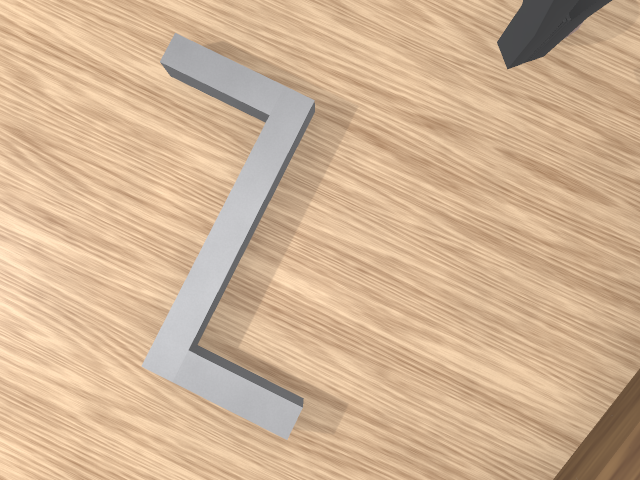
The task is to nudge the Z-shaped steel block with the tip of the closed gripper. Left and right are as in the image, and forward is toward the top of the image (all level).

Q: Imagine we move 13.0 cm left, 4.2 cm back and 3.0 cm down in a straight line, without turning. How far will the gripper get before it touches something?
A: All the way
